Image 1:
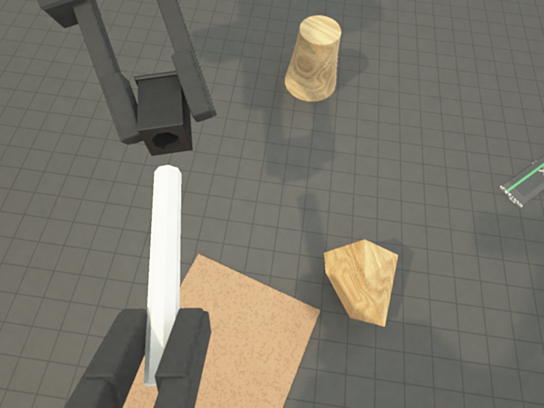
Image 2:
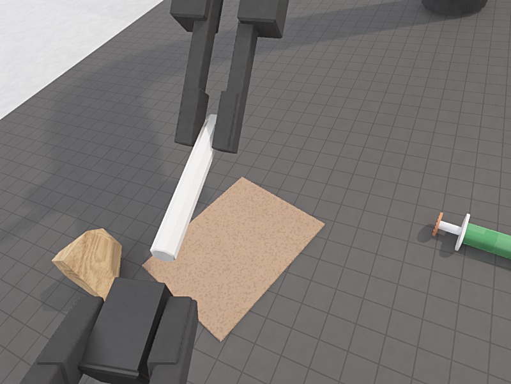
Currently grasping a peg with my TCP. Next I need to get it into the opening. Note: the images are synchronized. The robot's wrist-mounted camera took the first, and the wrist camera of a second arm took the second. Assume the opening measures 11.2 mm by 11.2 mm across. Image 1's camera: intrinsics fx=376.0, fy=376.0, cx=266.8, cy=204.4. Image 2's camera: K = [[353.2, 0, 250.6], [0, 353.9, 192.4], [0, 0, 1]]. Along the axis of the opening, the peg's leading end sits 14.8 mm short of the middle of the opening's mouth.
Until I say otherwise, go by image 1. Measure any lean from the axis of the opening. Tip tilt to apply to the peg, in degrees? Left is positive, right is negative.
+3°
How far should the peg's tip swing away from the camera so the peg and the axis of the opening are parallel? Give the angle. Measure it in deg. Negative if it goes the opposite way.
0
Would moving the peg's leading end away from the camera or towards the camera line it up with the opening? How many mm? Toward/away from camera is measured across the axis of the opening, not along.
towards, 1.4 mm
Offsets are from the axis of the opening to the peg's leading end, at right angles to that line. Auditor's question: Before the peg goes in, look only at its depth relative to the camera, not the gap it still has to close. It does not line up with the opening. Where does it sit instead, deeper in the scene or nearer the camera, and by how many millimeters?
Deeper in the scene, 1.4 mm
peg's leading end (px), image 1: x=168, y=171
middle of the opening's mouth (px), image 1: x=166, y=141
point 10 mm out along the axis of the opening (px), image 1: x=166, y=160
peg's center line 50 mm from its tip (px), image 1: x=164, y=290
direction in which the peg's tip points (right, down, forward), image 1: [-0.10, -0.87, 0.48]
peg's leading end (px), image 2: x=162, y=256
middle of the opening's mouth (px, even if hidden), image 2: x=148, y=290
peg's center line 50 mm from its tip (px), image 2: x=199, y=162
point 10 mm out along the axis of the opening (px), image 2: x=157, y=265
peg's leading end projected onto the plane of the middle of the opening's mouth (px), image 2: x=149, y=292
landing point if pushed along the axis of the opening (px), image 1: x=167, y=143
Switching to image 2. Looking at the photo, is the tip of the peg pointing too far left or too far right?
It's pointing too far left.
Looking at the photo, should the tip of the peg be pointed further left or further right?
It should be pointed further right.
